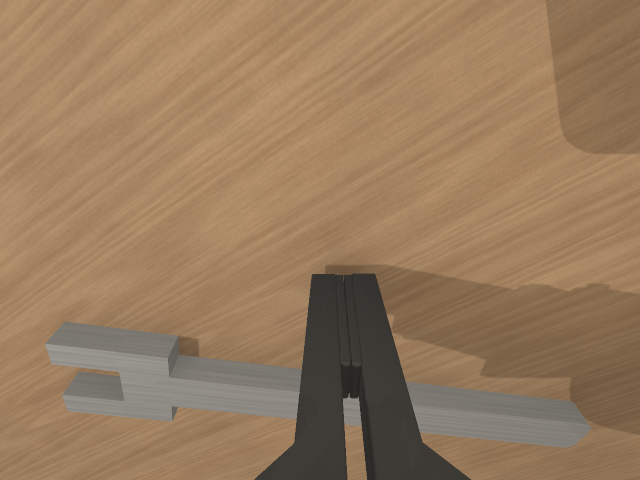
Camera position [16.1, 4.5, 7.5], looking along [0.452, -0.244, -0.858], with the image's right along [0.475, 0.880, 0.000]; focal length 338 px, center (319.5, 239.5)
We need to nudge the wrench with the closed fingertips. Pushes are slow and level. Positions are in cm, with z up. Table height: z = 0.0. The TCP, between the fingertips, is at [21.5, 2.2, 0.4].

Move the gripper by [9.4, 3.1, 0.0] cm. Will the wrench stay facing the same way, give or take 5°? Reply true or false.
false

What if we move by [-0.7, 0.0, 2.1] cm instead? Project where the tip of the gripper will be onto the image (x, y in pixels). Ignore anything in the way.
[334, 334]

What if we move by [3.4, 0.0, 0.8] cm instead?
[396, 389]
